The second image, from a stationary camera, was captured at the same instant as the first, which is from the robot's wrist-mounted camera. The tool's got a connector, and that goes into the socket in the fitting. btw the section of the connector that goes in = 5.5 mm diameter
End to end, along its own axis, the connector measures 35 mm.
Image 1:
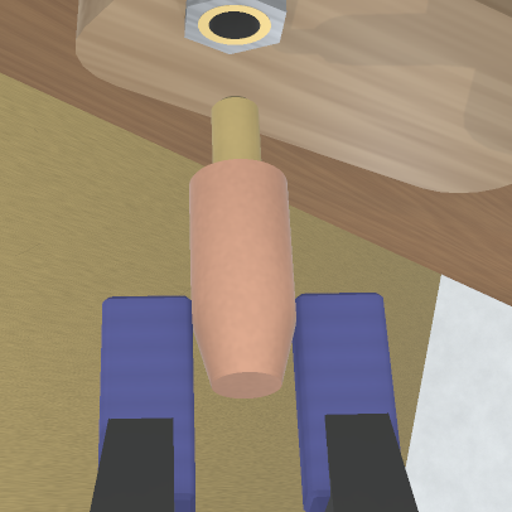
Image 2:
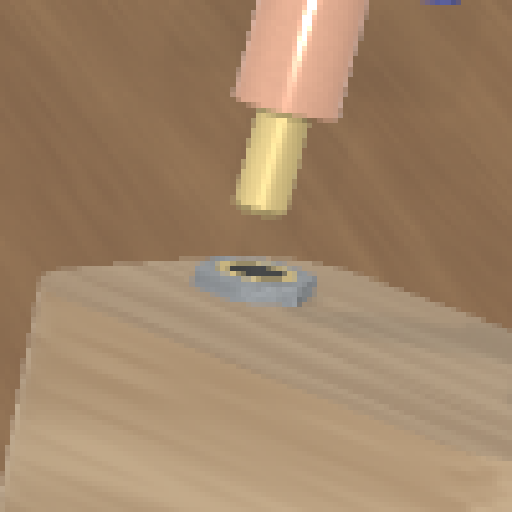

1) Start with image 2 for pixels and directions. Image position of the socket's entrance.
(256, 271)
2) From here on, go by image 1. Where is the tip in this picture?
(234, 105)
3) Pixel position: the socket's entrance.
(234, 25)
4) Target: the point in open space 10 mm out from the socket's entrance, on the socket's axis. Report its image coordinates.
(233, 102)
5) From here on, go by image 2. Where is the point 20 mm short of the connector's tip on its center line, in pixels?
(307, 22)
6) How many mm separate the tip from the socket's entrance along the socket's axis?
7.2 mm
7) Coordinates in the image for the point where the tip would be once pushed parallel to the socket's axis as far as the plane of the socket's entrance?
(245, 282)
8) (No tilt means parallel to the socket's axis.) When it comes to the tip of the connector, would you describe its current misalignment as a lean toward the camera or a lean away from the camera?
Toward
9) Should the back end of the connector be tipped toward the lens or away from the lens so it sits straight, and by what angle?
Toward the lens, 7°
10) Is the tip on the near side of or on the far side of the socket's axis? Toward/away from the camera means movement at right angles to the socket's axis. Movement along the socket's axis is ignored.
Near side
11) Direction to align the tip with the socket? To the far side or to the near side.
Far side
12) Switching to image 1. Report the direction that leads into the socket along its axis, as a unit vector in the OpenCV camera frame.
[0.02, -0.92, 0.39]
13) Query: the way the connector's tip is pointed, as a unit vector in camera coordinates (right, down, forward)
[-0.03, -0.86, 0.51]
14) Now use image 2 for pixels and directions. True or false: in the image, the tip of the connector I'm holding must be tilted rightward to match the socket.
True
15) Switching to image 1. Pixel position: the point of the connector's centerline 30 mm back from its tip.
(244, 343)
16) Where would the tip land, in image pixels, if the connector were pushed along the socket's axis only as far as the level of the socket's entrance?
(235, 51)
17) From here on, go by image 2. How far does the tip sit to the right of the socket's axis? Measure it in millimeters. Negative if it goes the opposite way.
-0.9
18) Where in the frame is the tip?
(258, 213)
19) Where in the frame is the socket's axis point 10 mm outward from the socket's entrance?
(274, 176)
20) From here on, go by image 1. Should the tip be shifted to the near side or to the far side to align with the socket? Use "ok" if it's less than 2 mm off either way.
Near side
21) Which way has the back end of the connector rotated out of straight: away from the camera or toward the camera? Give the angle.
Toward the camera, 8°
